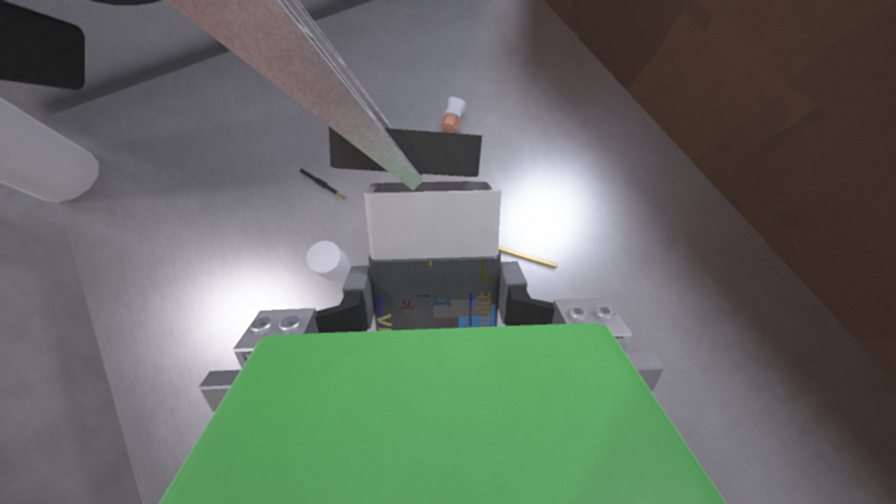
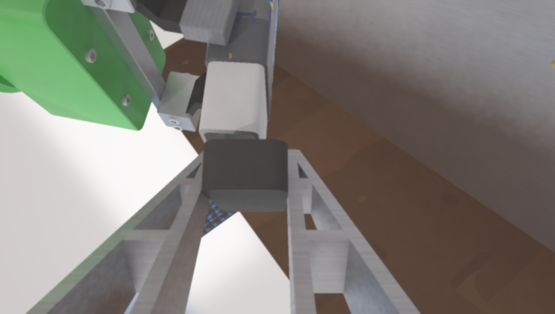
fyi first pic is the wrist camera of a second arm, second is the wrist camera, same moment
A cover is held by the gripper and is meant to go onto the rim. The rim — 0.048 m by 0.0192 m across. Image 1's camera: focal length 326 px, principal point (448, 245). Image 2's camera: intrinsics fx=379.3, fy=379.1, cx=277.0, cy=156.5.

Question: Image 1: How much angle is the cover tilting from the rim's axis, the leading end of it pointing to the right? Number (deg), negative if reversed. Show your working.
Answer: Leading end at (407, 169)
10 mm back along its center line: (407, 142)
If it were straight, that would be at (405, 142)
The difference has a component of 2.3 px to the right
At about 2.71 px/mm, that's 2.3 / 2.71 = 0.8 mm
Its rear end leans asin(0.8 / 10) = 5° that way, so its leading end points to the left
So: -5
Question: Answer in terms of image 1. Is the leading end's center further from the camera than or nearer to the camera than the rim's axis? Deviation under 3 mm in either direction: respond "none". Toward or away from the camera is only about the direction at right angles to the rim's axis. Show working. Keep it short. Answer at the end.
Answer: Image 1: leading end at (407, 169), rim at (433, 186)
Image 2: leading end at (250, 161), rim at (235, 155)
Let g be the gap along the axis, d the offset away from image 1's camera, and s the offset to the right in image 1
s ≈ -9.5 mm
In image 1 it looks 6.5 mm out along the axis: 0.98 g + 0.2 d + 0.01 s = 6.5
In image 2 it looks 5.5 mm across the axis (right is positive): 0.98 d + 0.17 s = 5.5
Solving: g = 5.2 mm, d = 7.3 mm
So: further
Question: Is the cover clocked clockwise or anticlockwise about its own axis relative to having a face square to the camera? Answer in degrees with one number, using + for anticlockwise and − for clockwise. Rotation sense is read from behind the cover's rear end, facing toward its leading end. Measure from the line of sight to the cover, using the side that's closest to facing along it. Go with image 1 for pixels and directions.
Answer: -4
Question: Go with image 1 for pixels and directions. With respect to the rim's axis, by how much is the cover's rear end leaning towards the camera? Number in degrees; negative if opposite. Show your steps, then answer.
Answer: If it were straight, the cover would be seen about 82° from end-on
It's seen about 85° from end-on
Its rear end leans 85 - 82 = 3° further from the camera, so its leading end points nearer to the camera
So: -3
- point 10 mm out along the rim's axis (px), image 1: (432, 158)
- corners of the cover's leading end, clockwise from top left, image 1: (326, 167), (344, 163), (472, 171), (480, 177)
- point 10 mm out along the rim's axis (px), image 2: (232, 181)
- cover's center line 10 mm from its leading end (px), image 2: (250, 190)
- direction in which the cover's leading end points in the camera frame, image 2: [0.00, -0.97, 0.25]
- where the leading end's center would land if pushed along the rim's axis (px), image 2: (252, 147)
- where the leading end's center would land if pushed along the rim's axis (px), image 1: (407, 183)
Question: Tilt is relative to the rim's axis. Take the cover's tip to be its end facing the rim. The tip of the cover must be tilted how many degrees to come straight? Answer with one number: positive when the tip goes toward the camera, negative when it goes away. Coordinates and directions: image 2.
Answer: -4°
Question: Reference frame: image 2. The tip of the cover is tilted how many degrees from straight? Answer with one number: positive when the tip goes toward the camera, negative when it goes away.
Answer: +4°
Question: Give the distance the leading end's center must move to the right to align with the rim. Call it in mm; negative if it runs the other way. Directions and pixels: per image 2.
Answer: -5.7
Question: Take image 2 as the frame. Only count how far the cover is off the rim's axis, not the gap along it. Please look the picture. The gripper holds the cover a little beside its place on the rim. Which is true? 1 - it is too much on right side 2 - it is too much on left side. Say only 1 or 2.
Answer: 1
